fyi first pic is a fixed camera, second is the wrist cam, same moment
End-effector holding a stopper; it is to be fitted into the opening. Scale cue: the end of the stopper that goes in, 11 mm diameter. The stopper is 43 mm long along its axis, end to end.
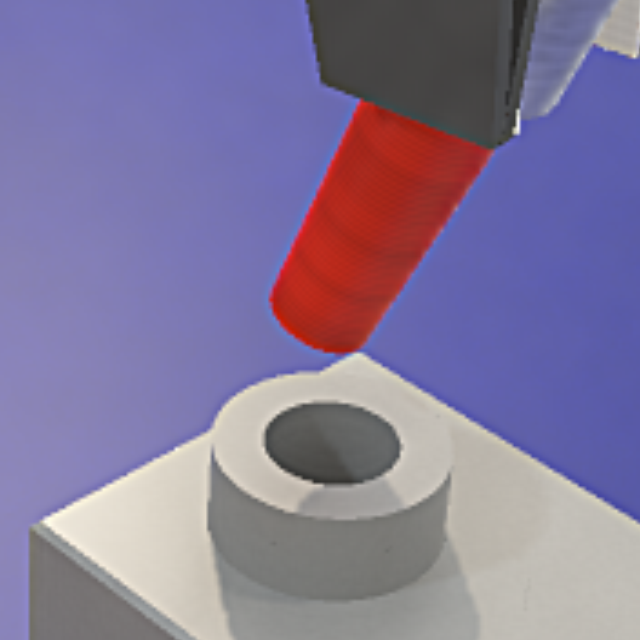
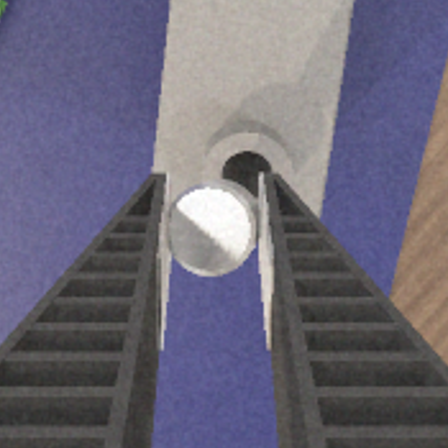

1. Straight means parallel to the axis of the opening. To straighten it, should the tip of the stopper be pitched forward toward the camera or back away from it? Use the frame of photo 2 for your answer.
The tip should be pitched forward toward the camera.
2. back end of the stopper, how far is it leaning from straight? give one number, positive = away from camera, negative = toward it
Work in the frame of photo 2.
-20°
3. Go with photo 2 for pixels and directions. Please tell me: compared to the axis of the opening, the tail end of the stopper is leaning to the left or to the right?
left
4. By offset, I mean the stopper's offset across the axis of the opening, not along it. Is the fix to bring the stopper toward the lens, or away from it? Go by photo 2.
Toward the lens, 4.1 mm.
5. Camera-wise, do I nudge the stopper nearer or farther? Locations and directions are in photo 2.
nearer
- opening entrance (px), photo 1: (332, 442)
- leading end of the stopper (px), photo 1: (319, 314)
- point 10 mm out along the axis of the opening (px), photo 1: (340, 342)
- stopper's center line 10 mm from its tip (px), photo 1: (368, 227)
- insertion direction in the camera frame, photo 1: [-0.03, 0.87, 0.49]
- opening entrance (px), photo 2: (247, 175)
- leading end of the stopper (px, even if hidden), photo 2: (234, 211)
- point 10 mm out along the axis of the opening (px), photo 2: (248, 193)
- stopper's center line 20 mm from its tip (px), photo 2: (224, 218)
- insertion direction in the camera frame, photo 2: [0.00, -0.24, 0.97]
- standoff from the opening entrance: 9.3 mm
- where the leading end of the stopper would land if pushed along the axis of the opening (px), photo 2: (234, 194)
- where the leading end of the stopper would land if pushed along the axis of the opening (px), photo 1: (312, 406)
